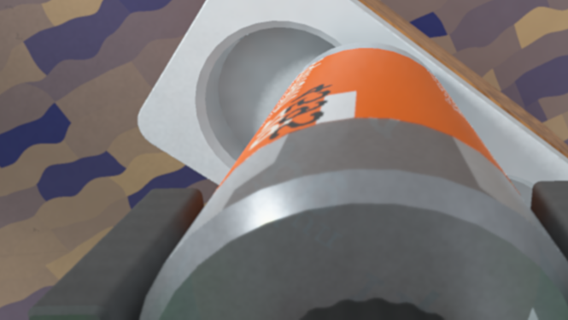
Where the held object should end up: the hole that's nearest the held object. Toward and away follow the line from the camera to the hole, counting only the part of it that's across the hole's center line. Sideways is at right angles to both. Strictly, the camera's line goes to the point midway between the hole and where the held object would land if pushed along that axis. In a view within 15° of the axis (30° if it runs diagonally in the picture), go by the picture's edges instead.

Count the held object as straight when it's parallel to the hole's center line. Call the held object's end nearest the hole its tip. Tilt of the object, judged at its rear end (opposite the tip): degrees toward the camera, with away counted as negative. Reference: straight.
1.7°

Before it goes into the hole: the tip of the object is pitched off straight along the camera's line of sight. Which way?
Away from the lens

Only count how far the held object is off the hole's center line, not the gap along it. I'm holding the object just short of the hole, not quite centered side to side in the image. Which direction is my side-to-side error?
Rightward.
